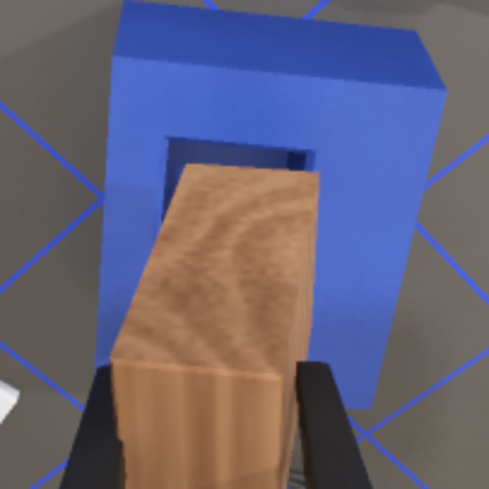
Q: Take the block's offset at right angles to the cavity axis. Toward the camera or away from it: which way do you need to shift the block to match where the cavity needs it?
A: Away

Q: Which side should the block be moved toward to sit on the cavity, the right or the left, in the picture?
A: left

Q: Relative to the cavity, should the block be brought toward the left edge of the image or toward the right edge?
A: It should be brought toward the left edge.

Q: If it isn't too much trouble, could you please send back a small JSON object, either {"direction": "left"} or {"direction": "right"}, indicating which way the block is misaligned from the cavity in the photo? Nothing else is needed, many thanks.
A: {"direction": "right"}

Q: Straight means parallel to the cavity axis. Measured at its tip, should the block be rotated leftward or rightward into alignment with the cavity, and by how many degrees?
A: Leftward, 10°

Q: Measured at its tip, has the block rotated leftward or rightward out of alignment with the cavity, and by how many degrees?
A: Rightward, 10°

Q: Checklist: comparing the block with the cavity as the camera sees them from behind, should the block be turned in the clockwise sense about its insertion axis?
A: Yes

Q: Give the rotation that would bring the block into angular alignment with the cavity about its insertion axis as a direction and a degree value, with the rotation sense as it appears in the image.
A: clockwise 7 deg

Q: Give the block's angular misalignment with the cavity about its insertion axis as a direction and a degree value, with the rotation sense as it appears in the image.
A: anticlockwise 7 deg

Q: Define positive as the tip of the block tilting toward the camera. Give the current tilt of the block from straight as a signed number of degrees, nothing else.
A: 2

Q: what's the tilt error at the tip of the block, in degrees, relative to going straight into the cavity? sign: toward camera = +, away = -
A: +2°

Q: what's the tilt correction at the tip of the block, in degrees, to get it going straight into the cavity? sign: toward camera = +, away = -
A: -2°
